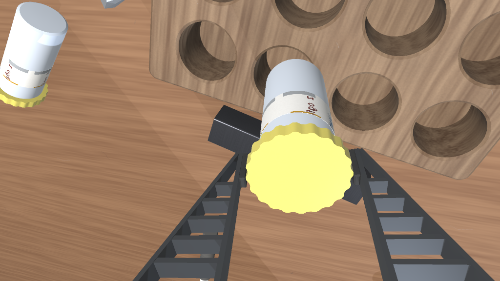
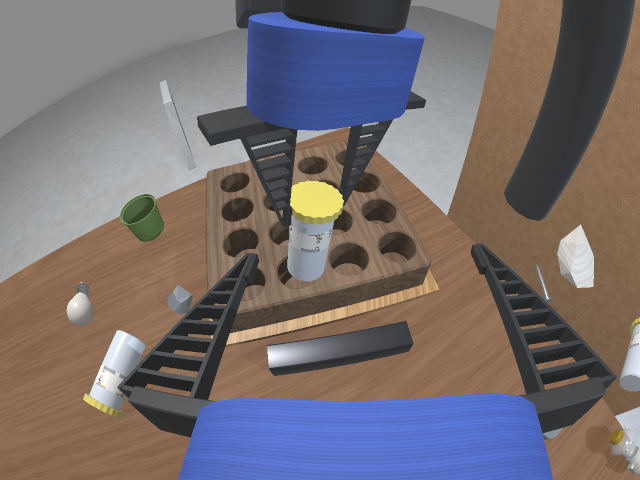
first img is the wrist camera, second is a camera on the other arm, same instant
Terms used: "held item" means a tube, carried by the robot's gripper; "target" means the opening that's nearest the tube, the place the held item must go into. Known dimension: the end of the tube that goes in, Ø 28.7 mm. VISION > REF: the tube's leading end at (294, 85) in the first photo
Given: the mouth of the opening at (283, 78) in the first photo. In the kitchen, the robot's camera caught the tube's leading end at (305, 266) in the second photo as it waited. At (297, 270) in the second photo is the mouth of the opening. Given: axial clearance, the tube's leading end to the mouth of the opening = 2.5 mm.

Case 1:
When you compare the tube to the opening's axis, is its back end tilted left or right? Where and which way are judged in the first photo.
right
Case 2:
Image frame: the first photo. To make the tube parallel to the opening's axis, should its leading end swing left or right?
right
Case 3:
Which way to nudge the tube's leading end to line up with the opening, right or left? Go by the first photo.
left
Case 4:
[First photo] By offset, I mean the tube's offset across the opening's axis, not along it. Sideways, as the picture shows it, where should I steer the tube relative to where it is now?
Further left
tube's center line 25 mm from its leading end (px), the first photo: (295, 110)
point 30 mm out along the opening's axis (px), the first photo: (269, 105)
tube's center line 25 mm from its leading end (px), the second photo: (308, 245)
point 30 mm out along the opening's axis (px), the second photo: (292, 246)
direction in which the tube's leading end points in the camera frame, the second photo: [-0.11, 0.68, 0.73]
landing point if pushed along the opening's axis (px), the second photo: (306, 268)
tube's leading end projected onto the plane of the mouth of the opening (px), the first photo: (295, 83)
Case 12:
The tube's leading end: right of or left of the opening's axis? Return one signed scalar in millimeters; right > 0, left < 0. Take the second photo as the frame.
7
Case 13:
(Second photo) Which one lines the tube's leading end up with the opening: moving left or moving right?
left
